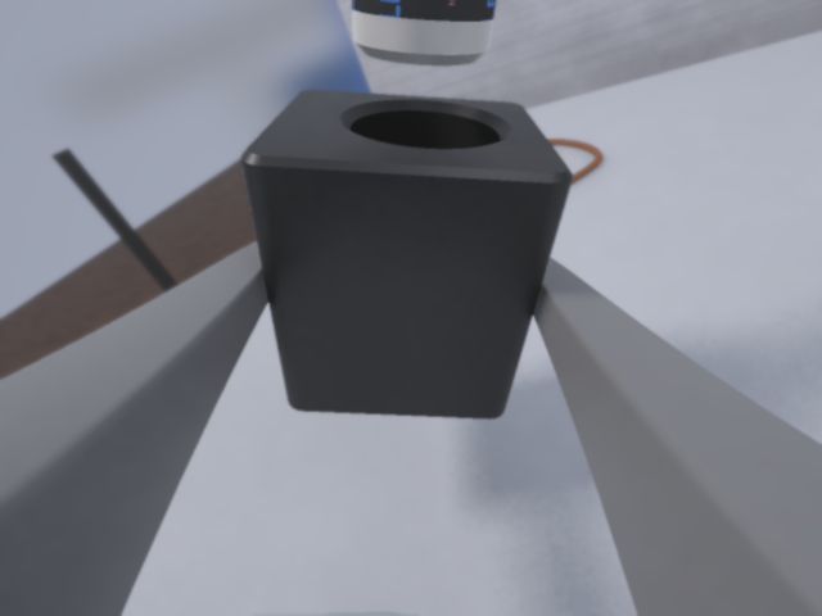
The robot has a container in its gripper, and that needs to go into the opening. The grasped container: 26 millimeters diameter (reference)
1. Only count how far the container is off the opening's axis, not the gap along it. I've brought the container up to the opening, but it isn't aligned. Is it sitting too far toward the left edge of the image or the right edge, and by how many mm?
The left edge, 1.9 mm

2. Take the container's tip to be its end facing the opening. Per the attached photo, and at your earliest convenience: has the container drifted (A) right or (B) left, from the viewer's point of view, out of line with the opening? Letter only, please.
B

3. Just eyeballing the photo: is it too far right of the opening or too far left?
It's too far left.
